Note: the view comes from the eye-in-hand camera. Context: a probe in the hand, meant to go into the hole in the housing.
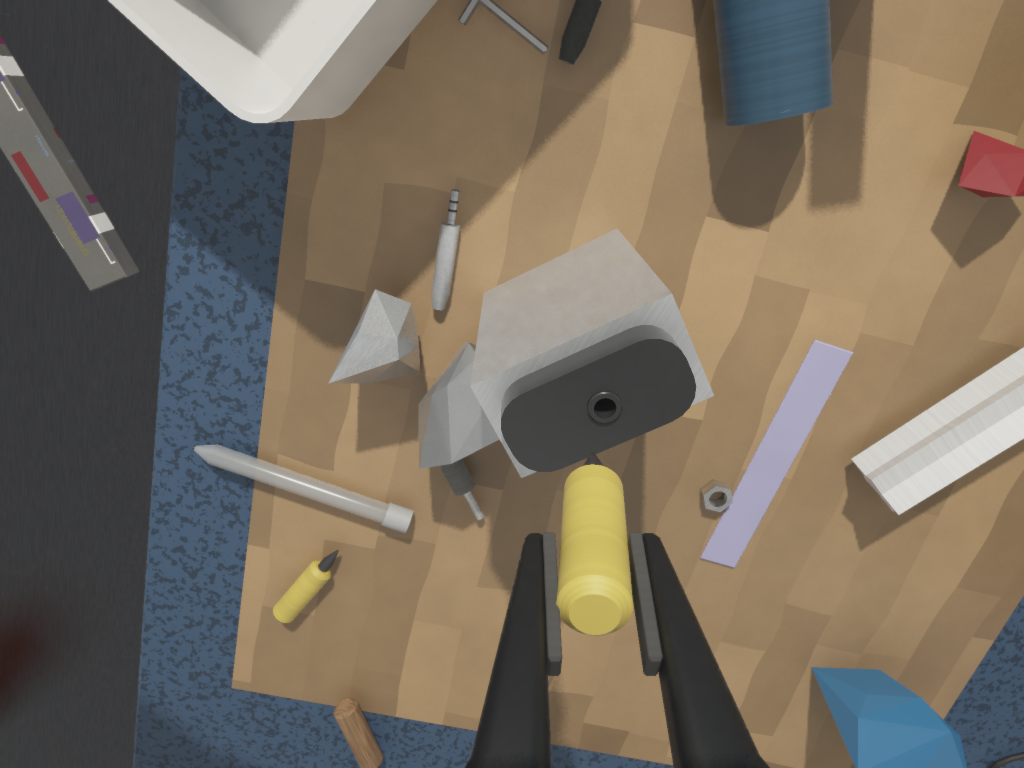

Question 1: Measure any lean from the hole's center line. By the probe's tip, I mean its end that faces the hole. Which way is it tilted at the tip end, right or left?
right
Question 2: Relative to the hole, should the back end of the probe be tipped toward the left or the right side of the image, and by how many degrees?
Toward the right side, 6 degrees
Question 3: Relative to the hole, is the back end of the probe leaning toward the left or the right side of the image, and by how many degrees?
Toward the left side, 6 degrees
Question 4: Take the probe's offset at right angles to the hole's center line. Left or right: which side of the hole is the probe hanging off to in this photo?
left
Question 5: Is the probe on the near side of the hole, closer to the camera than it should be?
Yes
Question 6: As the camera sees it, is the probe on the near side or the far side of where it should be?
the near side
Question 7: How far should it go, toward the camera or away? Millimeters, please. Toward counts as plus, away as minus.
-5 mm
